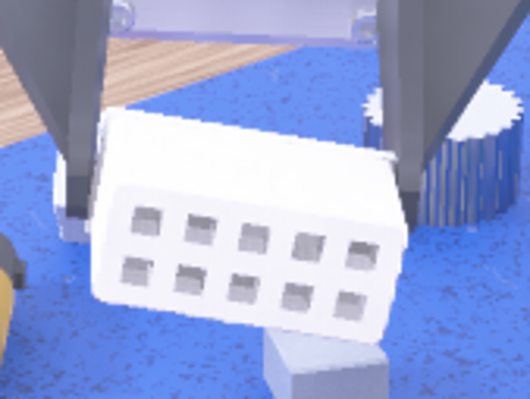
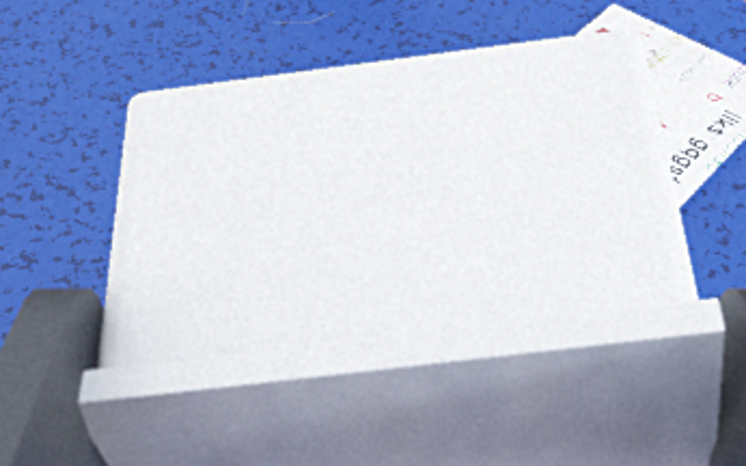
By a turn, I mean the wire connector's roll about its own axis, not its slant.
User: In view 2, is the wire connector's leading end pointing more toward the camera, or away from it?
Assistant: Away

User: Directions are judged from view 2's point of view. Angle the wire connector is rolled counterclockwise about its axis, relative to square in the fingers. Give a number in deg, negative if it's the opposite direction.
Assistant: 8

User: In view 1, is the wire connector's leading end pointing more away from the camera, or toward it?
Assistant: Toward

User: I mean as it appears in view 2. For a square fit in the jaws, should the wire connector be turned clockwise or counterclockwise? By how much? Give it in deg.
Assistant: Clockwise, 8°
